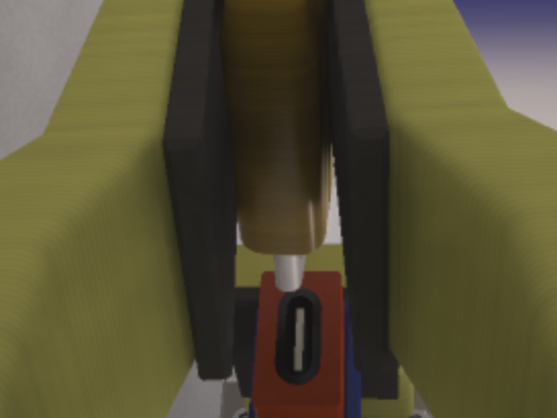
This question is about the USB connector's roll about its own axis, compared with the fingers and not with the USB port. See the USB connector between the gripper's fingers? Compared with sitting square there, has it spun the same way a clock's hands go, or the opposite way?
It has spun the same way as a clock's hands, by 9°.
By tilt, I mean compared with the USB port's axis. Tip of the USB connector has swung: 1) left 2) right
1
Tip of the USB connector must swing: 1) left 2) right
2
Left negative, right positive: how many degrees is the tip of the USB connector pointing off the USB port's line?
-3°
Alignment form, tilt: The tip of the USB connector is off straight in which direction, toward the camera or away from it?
The tip is off straight by 14° toward the camera.
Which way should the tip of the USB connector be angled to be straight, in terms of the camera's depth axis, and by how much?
Away from the camera, 14°
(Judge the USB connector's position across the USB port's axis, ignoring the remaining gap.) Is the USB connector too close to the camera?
No.
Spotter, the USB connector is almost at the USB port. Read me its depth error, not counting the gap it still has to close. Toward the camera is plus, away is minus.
-3 mm
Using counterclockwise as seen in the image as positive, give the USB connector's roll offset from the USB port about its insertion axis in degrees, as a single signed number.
-4
